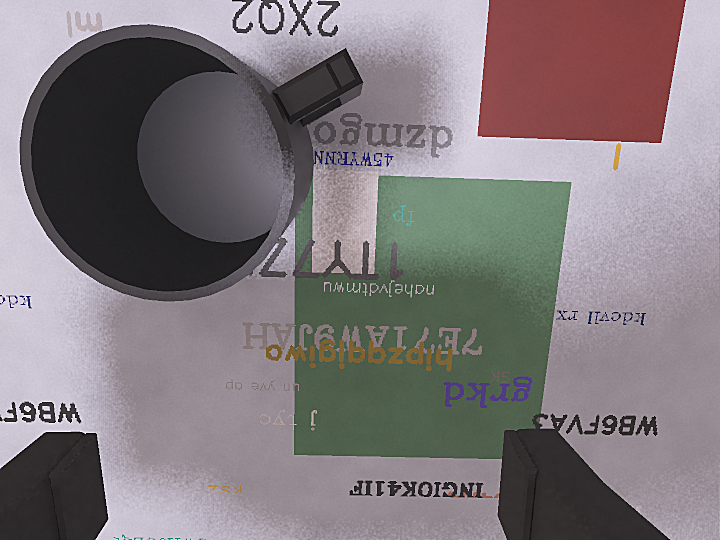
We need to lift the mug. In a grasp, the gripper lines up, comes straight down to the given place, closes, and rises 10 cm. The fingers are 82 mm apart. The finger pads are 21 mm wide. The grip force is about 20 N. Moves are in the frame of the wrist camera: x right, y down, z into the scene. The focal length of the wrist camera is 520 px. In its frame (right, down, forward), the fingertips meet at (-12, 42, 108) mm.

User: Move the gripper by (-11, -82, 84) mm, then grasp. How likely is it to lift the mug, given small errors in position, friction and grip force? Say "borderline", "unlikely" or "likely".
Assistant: likely
